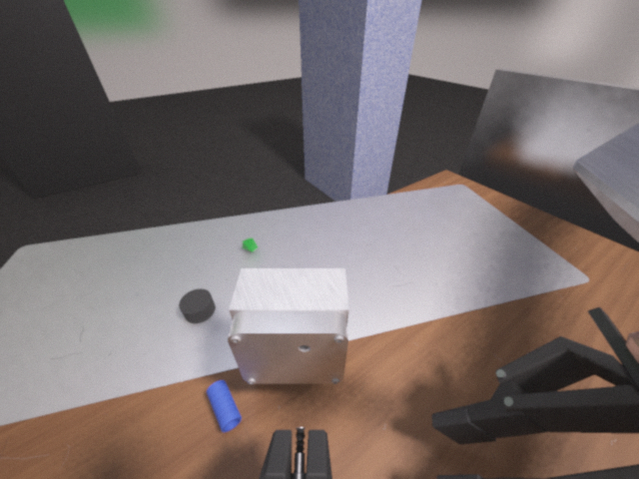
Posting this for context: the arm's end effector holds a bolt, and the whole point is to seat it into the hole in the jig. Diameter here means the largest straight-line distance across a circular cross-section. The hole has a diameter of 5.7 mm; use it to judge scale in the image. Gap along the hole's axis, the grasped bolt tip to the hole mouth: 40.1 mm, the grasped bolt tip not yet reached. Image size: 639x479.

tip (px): x=300, y=427
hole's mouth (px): x=304, y=348
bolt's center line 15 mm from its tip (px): x=299, y=469
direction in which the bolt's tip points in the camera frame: [0.00, -0.78, 0.62]
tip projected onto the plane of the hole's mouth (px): x=304, y=347
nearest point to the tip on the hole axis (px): x=300, y=428
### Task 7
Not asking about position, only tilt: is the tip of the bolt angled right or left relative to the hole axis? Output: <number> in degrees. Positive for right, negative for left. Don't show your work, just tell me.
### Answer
-0.9
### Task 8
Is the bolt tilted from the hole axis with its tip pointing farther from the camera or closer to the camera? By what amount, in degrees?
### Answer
closer, 11.3°
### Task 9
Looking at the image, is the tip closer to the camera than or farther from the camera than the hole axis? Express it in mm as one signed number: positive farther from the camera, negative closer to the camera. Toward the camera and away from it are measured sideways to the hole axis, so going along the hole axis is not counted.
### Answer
-1
